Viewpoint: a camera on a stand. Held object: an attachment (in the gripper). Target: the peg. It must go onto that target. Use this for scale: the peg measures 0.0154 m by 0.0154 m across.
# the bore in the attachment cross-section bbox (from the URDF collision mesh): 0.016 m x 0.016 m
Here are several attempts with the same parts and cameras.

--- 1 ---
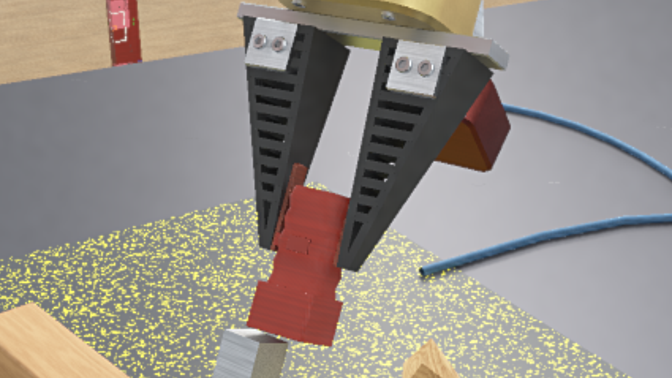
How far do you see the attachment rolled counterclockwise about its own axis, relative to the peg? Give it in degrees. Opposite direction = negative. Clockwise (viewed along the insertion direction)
7
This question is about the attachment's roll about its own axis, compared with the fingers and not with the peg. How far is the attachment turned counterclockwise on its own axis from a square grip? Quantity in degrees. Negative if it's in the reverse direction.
0
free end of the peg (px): (257,335)
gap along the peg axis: 2 mm

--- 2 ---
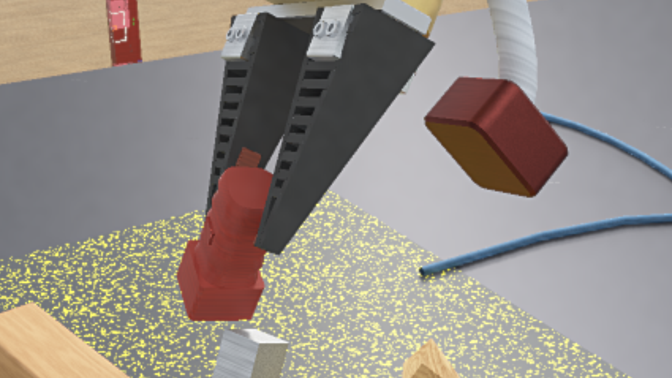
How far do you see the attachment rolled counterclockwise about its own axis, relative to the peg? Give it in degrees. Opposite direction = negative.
-25
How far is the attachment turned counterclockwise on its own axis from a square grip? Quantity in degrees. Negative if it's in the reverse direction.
-5
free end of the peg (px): (257,335)
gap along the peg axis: 7 mm

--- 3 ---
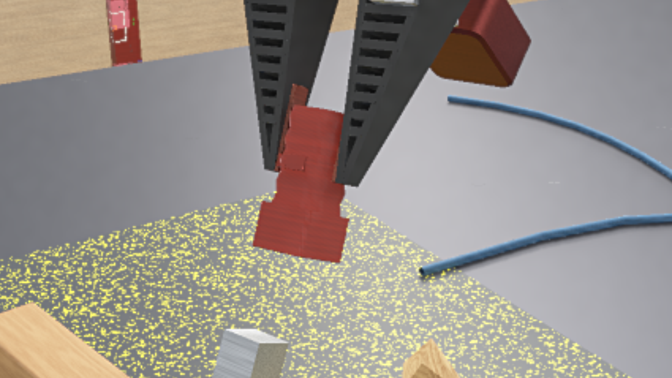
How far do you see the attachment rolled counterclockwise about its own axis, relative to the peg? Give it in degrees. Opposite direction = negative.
-3
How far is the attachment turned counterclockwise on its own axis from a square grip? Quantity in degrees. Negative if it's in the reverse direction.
-3
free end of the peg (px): (257,335)
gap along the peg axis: 28 mm
